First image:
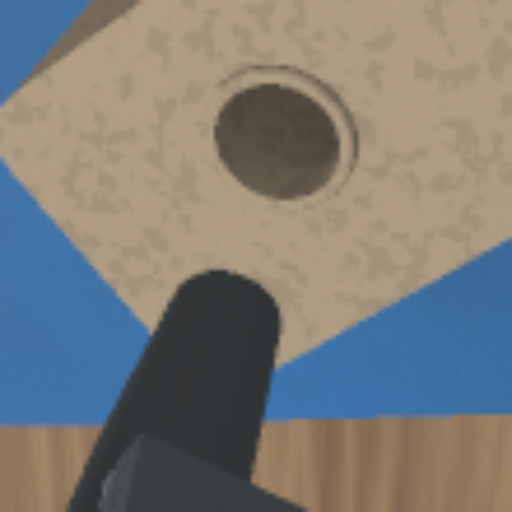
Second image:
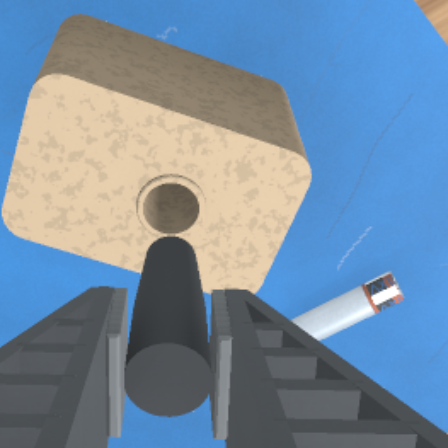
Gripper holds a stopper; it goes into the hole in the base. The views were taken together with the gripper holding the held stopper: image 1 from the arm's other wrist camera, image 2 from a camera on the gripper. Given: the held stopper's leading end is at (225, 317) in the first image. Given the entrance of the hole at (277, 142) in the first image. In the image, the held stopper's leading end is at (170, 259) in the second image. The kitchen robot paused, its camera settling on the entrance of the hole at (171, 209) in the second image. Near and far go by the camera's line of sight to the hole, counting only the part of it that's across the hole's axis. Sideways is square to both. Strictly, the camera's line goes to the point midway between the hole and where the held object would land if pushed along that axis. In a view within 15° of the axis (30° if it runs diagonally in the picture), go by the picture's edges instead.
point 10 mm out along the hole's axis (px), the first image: (251, 188)
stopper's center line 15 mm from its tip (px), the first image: (189, 418)
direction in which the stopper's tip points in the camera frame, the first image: [0.14, -0.56, 0.82]
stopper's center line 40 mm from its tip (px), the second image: (168, 365)
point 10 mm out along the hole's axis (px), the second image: (170, 228)
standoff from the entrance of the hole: 30.0 mm
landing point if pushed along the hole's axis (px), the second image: (172, 194)
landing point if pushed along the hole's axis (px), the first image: (305, 164)
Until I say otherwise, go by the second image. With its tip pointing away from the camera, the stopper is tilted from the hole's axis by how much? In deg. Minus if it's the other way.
5
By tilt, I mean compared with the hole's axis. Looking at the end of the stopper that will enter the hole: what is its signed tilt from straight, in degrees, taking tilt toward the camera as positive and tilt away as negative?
-5°
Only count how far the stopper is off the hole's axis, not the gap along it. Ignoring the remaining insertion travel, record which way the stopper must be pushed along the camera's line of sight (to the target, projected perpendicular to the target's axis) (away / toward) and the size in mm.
Away, 3.7 mm
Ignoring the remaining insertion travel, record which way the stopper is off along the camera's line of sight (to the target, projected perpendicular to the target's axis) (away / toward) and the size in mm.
Toward, 3.7 mm
